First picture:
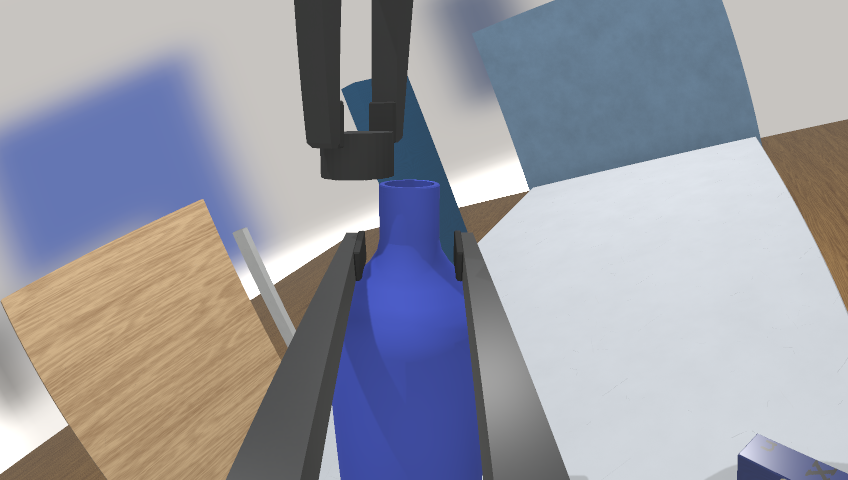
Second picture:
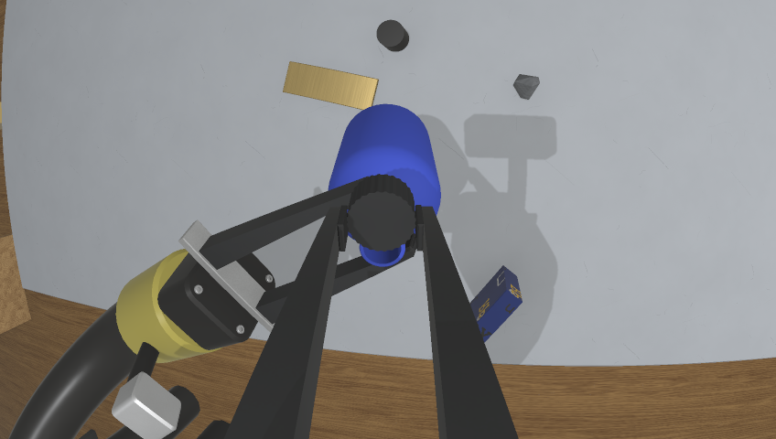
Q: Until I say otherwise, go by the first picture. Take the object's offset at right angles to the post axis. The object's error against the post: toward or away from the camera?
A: Away
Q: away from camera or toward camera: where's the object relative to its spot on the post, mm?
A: away from camera, 13.1 mm
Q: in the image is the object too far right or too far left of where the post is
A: too far left
